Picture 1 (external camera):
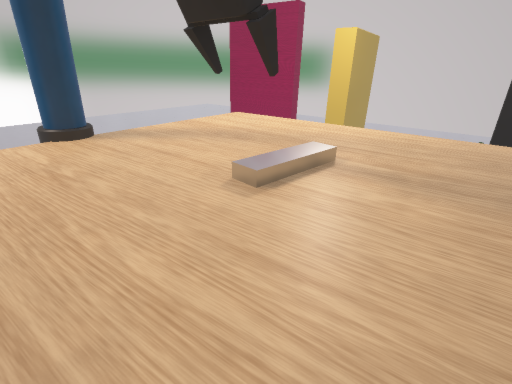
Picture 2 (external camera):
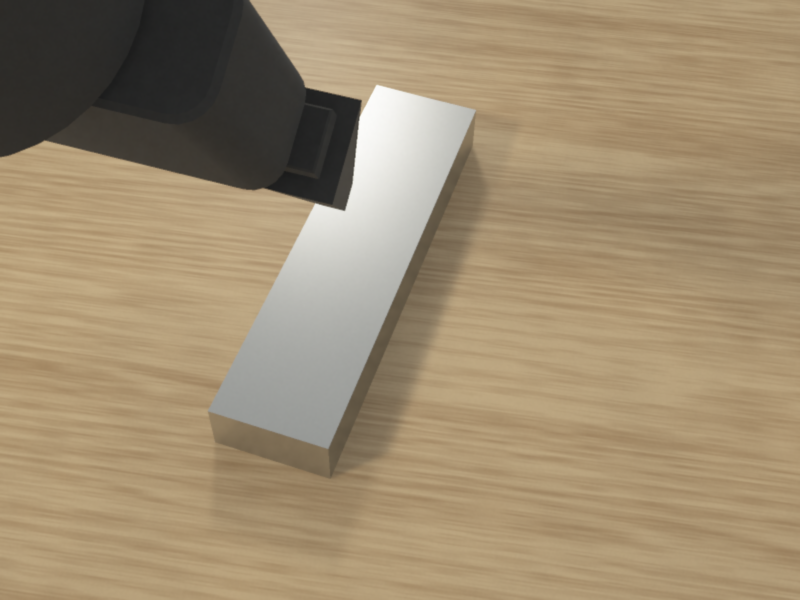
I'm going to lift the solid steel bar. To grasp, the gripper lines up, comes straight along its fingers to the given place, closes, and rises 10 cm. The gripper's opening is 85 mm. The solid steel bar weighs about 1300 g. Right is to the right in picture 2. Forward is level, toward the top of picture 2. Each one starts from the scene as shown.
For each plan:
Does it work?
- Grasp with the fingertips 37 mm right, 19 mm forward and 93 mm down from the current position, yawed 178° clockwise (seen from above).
No.
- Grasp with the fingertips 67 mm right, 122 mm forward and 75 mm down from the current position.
No.
